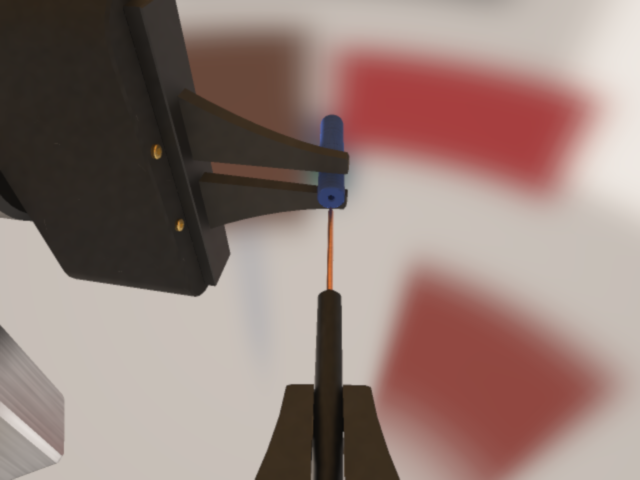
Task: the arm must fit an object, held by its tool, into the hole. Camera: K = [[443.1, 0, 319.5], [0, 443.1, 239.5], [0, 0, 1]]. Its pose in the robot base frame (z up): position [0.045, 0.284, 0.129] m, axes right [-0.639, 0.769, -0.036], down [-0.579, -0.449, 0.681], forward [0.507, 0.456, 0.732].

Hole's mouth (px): [331, 198]
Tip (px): [330, 206]
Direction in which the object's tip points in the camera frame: [0.03, -0.70, 0.71]
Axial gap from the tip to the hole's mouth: 2.6 mm
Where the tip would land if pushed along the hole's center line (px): [330, 202]

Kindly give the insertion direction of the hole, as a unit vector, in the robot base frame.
[0.75, 0.66, 0.04]

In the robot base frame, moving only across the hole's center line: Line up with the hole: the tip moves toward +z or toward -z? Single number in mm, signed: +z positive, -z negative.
-1.7

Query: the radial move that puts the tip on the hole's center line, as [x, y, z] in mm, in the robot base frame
[0.1, 0.0, -1.7]

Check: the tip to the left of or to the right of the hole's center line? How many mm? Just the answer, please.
0.1 mm left

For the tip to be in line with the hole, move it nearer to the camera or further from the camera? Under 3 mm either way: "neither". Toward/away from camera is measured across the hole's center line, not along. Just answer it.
neither
